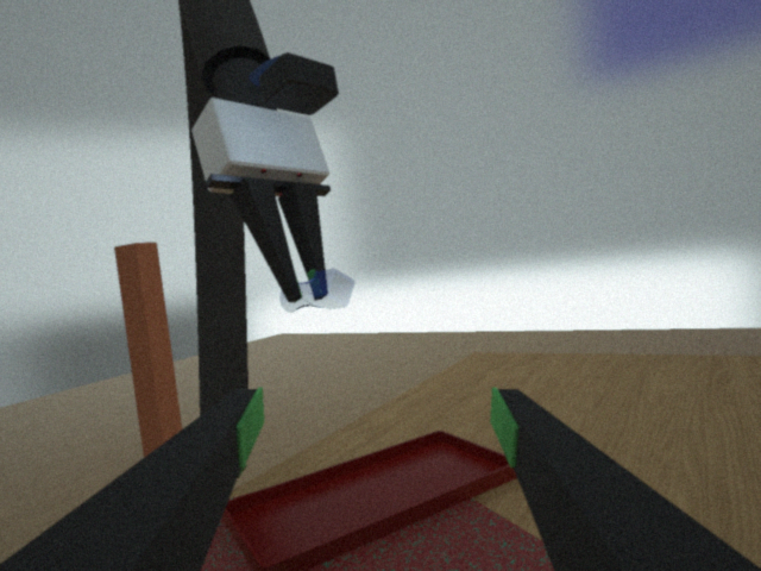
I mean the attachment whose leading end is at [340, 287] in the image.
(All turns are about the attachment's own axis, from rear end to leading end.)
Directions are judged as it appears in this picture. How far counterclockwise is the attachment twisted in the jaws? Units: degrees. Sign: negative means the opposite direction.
-28.5
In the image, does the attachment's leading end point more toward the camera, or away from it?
toward
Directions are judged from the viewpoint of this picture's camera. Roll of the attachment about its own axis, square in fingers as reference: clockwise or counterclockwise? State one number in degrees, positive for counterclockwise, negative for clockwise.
-28.5
